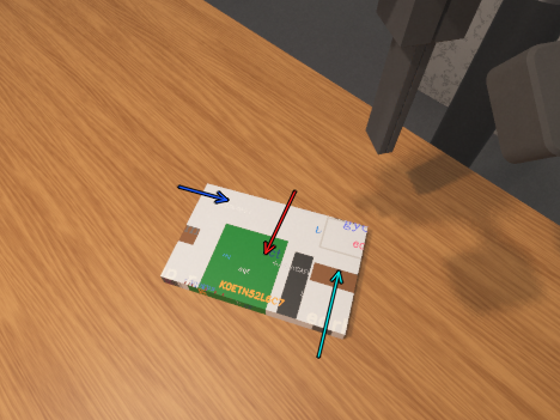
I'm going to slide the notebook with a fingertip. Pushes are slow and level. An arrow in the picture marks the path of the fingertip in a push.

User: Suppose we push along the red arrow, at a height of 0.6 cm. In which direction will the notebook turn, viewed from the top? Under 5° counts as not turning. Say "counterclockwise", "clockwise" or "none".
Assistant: none
